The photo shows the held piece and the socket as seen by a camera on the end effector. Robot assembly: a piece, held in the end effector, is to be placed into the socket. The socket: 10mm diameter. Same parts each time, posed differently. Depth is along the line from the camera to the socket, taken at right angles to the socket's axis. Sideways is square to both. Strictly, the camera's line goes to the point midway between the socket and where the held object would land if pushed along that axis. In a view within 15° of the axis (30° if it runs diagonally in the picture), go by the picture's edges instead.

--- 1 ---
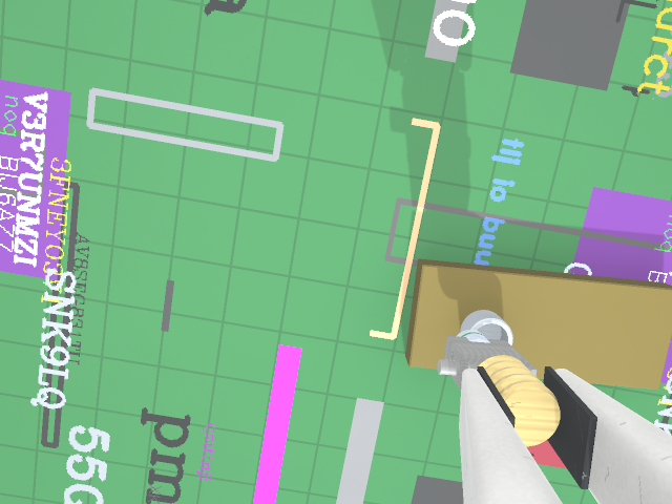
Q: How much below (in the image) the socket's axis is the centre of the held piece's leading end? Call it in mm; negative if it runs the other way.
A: 0.7
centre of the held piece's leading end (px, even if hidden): (467, 344)
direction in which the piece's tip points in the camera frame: [-0.04, -0.18, 0.98]

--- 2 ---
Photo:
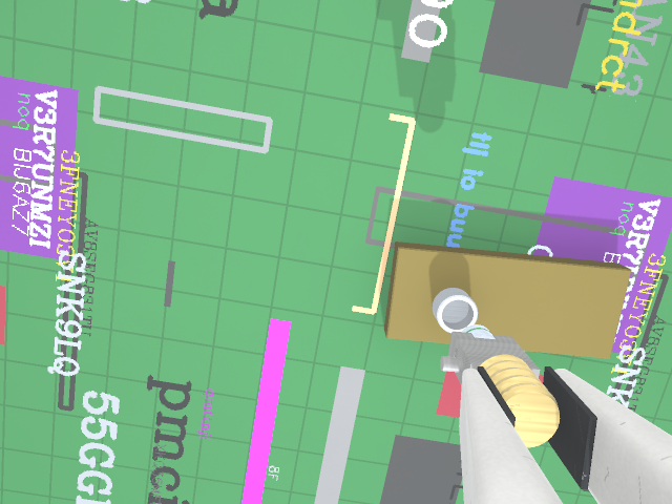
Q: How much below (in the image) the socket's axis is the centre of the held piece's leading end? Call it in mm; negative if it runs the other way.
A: 0.0
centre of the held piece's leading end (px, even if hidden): (473, 338)
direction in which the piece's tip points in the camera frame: [0.00, -0.23, 0.97]

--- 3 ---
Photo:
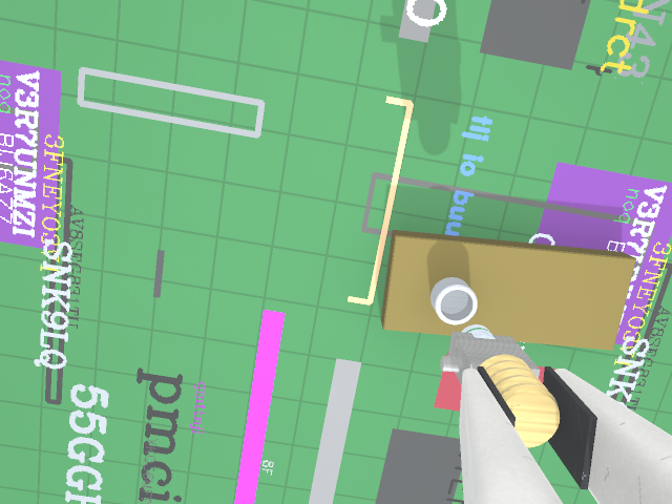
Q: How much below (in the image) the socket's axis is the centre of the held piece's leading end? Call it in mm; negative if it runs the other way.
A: 4.5
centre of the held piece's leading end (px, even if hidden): (473, 338)
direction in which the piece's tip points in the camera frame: [0.00, -0.23, 0.97]

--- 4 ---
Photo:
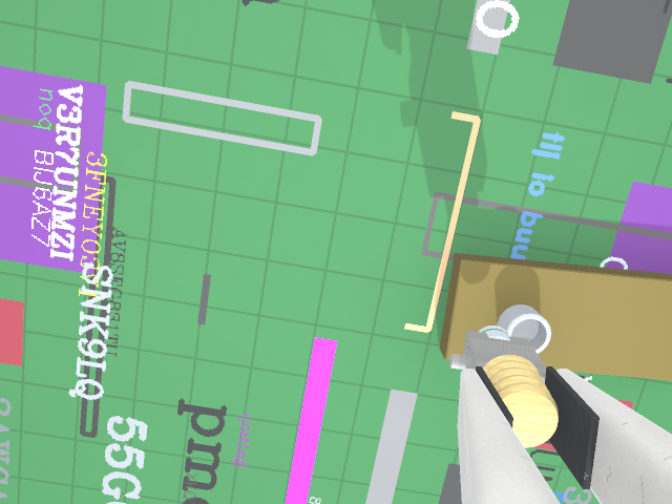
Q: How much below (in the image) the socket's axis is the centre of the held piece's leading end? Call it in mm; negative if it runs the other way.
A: 0.1
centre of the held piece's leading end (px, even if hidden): (491, 339)
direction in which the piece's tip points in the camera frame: [0.13, -0.22, 0.97]

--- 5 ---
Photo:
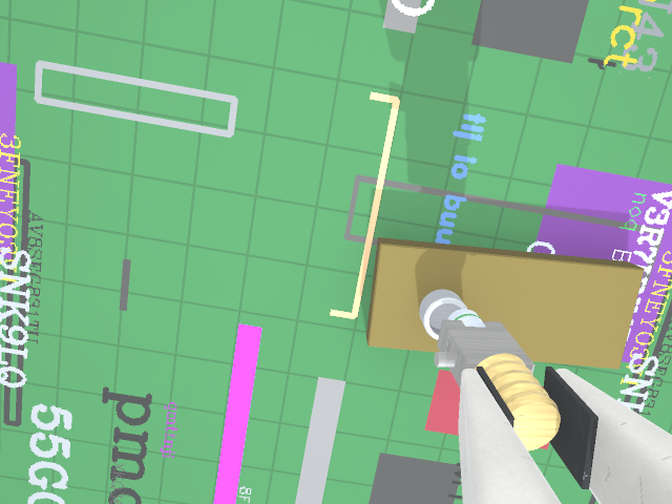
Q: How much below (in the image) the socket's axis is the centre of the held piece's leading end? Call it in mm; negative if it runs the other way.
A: 0.0
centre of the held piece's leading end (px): (461, 322)
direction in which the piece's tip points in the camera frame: [-0.11, -0.39, 0.91]

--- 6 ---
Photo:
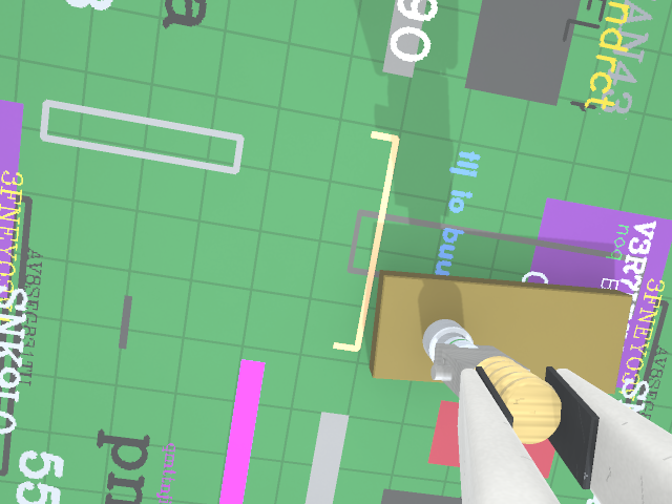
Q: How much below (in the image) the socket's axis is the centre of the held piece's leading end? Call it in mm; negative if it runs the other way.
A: 0.0
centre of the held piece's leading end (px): (454, 351)
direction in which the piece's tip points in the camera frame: [-0.15, -0.11, 0.98]

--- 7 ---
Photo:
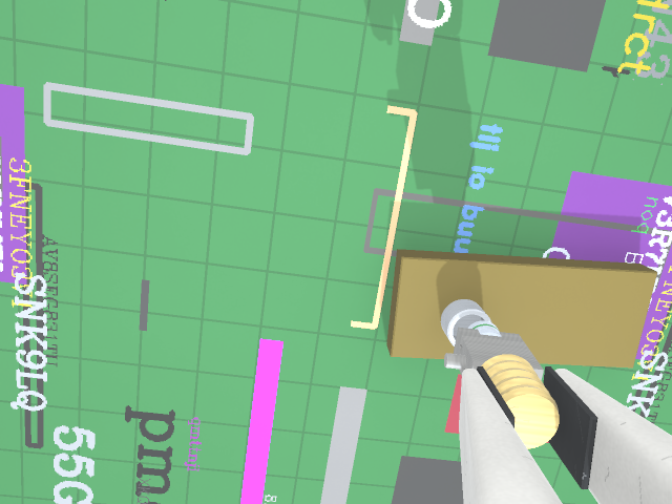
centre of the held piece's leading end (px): (480, 334)
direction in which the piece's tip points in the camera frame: [0.05, -0.27, 0.96]

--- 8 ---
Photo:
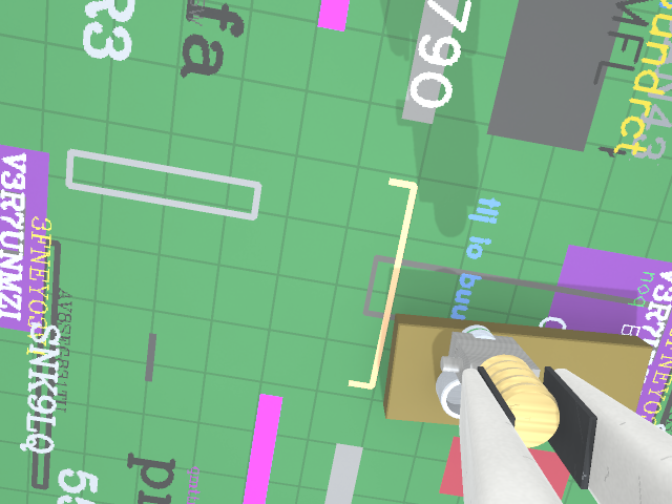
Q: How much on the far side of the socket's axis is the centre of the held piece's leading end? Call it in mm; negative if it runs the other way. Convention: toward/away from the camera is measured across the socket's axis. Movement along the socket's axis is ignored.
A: -15.4
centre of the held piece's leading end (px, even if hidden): (474, 339)
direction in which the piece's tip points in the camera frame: [0.00, -0.23, 0.97]
